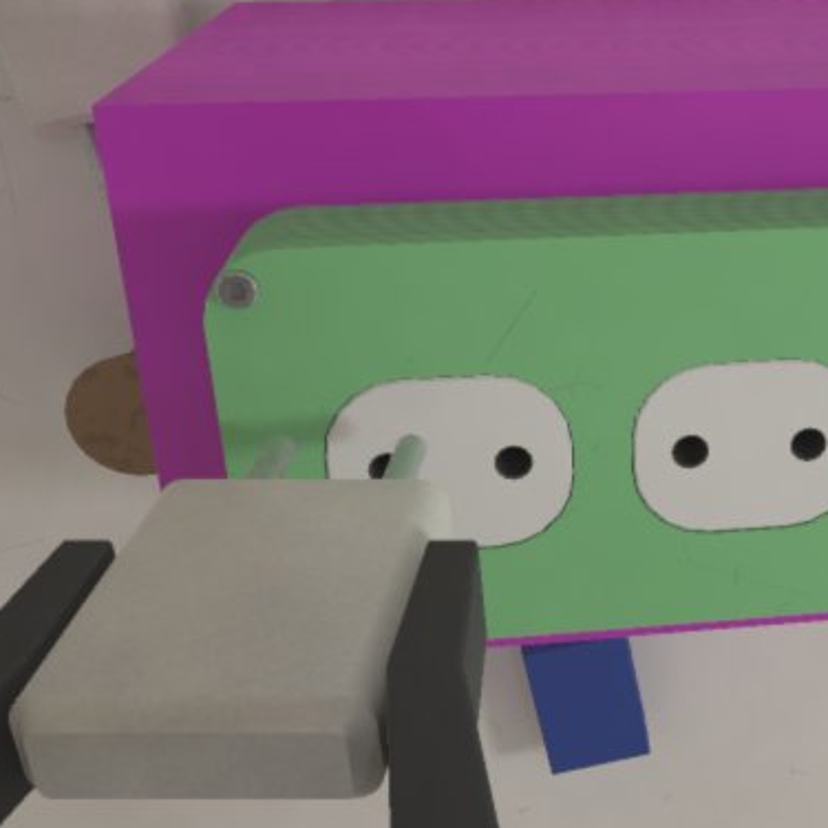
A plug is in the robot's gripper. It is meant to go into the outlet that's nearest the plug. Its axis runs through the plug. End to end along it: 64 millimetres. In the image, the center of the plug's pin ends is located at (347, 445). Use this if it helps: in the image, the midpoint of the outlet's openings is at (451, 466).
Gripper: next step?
Tilt the plug's rear end 7 degrees right and 6 degrees towards the camera, pivoting on its tip. Move the plug 15 mm right and 4 mm away from the camera. Then slide it straight in.
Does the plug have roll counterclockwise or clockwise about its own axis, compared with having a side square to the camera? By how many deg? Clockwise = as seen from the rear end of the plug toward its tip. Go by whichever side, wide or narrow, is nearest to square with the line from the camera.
Counterclockwise, 29 degrees
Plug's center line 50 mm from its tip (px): (234, 675)
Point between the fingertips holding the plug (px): (278, 591)
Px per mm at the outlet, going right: 6.6
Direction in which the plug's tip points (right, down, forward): [0.00, -0.44, 0.90]
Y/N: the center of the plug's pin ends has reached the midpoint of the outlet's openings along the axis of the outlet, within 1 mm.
No
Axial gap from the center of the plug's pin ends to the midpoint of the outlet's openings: 6 mm
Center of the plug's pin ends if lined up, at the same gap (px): (449, 486)
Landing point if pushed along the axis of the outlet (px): (352, 425)
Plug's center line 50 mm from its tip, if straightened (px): (296, 649)
